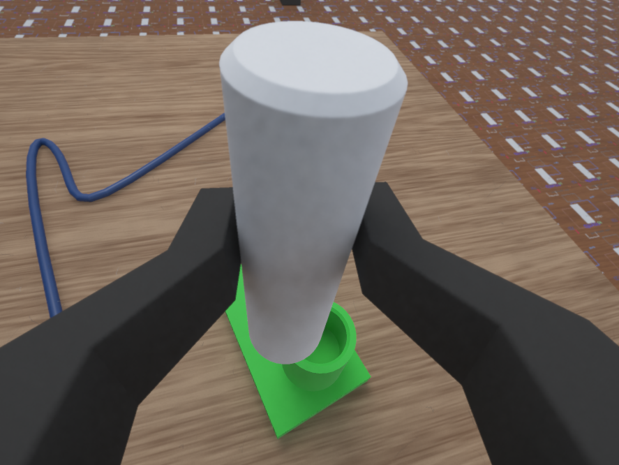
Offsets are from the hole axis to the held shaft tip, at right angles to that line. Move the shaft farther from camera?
Yes
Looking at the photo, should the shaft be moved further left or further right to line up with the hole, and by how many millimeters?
Further right, 14.6 mm
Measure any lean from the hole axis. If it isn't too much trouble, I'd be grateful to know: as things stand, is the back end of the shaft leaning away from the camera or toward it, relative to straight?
Away
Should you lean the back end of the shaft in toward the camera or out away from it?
toward
